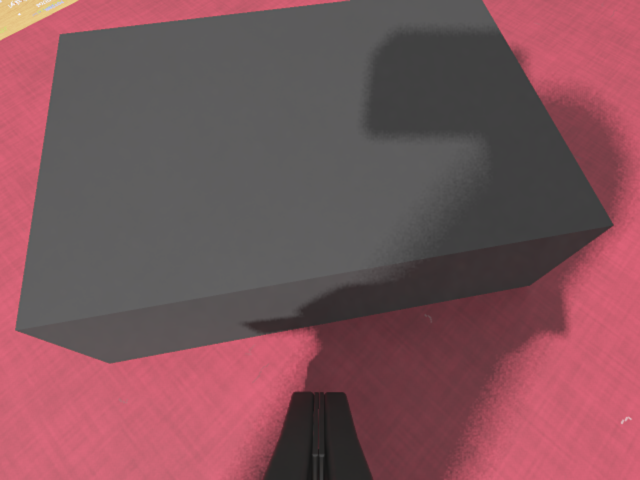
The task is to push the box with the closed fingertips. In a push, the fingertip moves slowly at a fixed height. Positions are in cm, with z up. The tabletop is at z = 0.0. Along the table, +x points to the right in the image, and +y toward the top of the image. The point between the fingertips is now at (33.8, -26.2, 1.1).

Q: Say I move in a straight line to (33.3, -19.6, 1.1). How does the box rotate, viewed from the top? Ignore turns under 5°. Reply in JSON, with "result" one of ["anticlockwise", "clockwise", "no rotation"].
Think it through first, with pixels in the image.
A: The push goes from (318, 412) to (308, 263).
In the image, it goes mostly up.
The center of mass is at (302, 163). Projected to the push's height, it's at (303, 187).
The push's line passes through the center of mass.
Pushing up, through the center of mass, slides it with almost no turn.
Answer: {"result": "no rotation"}
